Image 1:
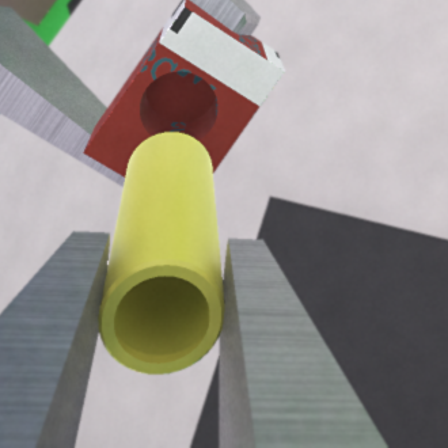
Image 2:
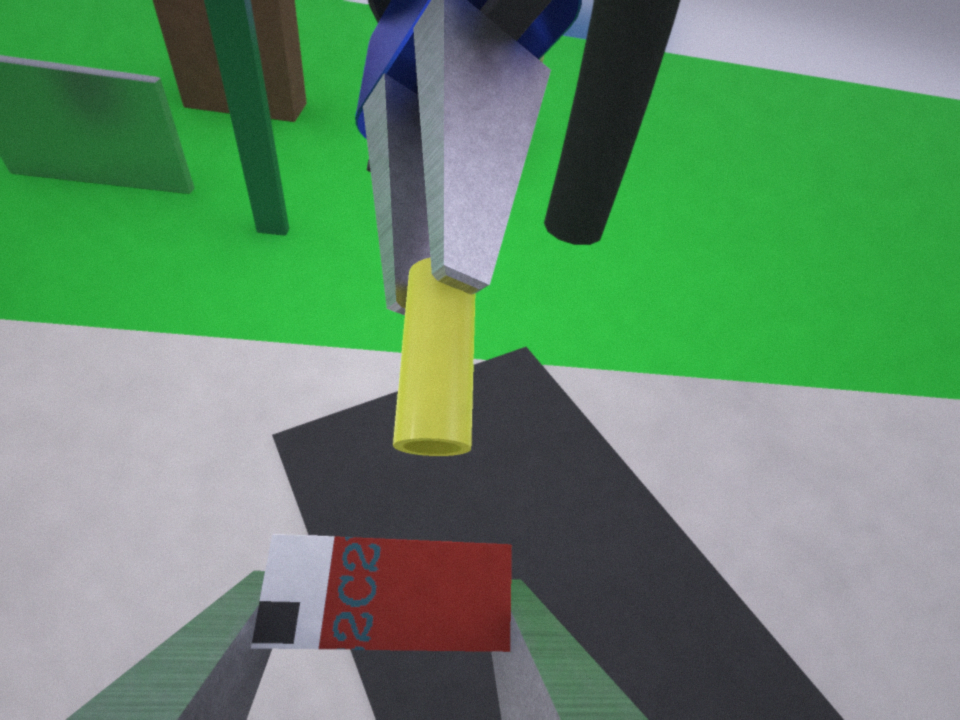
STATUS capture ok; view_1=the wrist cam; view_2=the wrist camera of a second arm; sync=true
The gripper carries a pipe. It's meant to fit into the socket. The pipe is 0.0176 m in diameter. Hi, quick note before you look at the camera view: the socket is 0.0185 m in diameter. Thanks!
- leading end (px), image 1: (169, 172)
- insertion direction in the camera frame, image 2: [-0.04, 0.93, -0.37]
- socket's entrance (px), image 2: (396, 540)
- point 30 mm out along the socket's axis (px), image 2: (410, 399)
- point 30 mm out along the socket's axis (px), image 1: (172, 163)
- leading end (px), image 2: (432, 447)
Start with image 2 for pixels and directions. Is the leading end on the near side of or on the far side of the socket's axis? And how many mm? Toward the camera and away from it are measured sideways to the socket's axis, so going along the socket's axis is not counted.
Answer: far side, 2.9 mm
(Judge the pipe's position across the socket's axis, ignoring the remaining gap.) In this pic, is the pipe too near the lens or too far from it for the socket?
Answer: Too far
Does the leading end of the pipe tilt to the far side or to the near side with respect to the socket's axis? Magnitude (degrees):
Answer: near side, 2 degrees
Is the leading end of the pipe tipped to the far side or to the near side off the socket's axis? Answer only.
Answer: near side
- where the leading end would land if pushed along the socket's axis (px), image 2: (425, 541)
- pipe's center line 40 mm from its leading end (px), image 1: (163, 293)
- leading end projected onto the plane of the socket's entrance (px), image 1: (174, 135)
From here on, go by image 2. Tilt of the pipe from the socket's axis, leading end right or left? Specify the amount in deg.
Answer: right, 1 degree
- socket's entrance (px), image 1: (179, 109)
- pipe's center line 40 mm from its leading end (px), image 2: (441, 294)
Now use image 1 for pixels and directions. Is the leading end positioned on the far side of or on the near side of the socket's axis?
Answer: far side
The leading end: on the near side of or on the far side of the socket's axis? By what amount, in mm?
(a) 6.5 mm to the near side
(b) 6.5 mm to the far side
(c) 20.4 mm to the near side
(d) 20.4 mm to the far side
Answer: b
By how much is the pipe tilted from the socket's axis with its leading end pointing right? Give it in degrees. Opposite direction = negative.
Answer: -2
